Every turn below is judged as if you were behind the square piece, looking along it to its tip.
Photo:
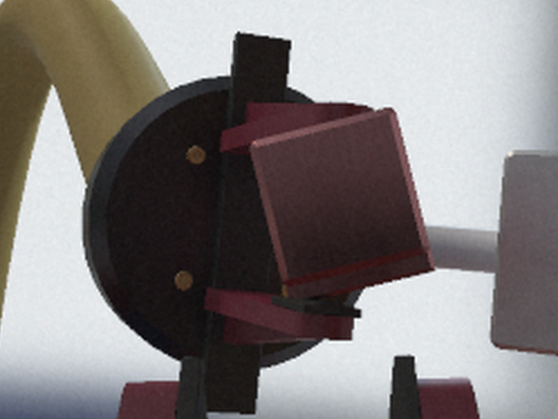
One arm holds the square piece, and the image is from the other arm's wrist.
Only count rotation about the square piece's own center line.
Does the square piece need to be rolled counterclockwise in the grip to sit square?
Yes
